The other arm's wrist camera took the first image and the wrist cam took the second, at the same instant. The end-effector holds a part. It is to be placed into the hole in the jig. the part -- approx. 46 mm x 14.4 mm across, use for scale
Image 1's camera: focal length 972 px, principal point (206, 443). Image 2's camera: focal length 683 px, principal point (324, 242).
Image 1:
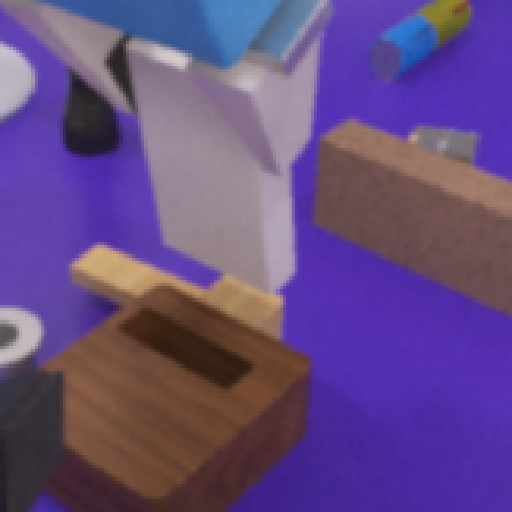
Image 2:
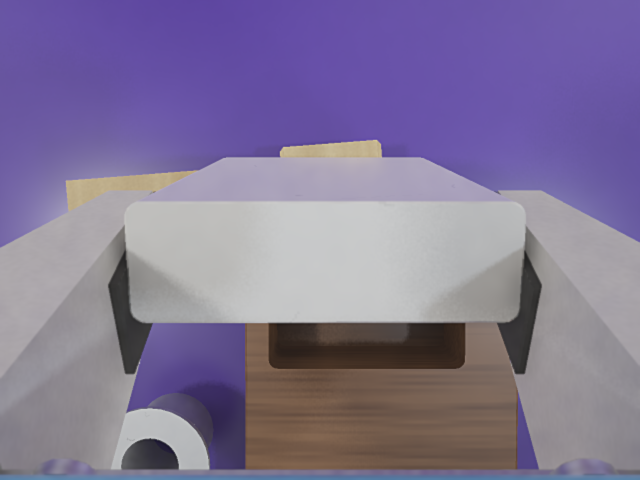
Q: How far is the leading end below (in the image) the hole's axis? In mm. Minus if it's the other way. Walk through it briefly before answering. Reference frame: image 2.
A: Leading end at (323, 190), hole at (366, 337)
Gap along the axis ≈ 10.4 mm
Pushed straight in, it lands at (323, 192)
Its miss has a component of 144.9 px up in the image
Scale that way ≈ 4.23 px/mm
Offset = 144.9 / 4.23 = 34.3 mm
=> -34.3
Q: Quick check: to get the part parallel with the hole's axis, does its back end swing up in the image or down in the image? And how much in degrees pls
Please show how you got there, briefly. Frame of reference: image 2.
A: Leading end at (323, 190)
50 mm back along its center line: (324, 229)
If it were straight, that would be at (322, 176)
The difference has a component of 53.6 px down in the image
At about 6.79 px/mm, that's 53.6 / 6.79 = 7.9 mm
Its back end leans asin(7.9 / 50) = 9° that way, so its leading end points up in the image
=> Up, 9 deg
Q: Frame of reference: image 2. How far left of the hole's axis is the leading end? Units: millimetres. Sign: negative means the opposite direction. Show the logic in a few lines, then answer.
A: Leading end at (323, 190), hole at (366, 337)
Gap along the axis ≈ 10.4 mm
Pushed straight in, it lands at (323, 192)
Its miss has a component of 43.5 px left
Scale that way ≈ 4.24 px/mm
Offset = 43.5 / 4.24 = 10.3 mm
=> +10.3
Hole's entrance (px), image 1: (184, 346)
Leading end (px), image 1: (228, 256)
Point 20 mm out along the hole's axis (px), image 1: (182, 295)
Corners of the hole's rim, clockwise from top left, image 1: (114, 328), (145, 305), (258, 365), (226, 391)
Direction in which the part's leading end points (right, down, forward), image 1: [0.11, 0.59, 0.80]
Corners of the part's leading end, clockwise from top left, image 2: (217, 157), (429, 157), (427, 222), (219, 222)
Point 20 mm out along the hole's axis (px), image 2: (372, 353)
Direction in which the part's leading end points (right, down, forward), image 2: [-0.01, -0.19, 0.98]
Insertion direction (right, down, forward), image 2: [0.00, -0.03, 1.00]
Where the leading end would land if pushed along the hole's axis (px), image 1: (228, 281)
